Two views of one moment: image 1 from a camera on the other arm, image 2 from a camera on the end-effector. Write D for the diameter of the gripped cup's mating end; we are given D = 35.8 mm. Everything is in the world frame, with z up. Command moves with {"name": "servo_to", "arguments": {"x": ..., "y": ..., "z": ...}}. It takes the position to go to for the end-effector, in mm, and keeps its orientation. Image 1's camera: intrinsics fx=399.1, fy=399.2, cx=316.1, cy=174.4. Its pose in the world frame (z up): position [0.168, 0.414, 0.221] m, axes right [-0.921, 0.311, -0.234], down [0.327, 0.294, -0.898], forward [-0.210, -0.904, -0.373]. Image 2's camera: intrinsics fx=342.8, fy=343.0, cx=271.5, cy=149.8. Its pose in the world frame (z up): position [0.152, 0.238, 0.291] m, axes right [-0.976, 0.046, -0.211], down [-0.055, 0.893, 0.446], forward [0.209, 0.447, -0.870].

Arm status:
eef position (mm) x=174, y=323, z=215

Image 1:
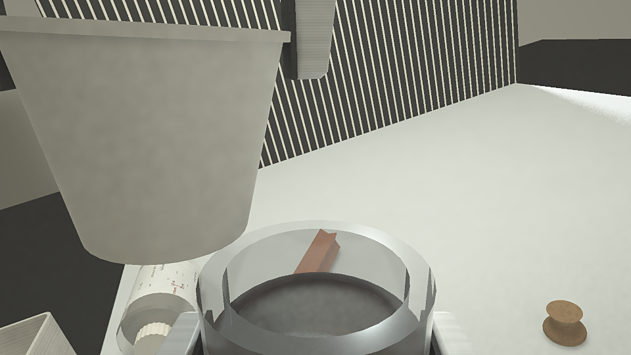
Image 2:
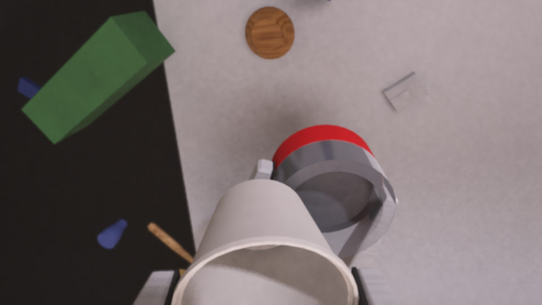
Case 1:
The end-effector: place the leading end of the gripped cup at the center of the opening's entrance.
{"name": "servo_to", "arguments": {"x": 146, "y": 334, "z": 195}}
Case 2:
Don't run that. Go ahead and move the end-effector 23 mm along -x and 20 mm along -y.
{"name": "servo_to", "arguments": {"x": 151, "y": 303, "z": 215}}
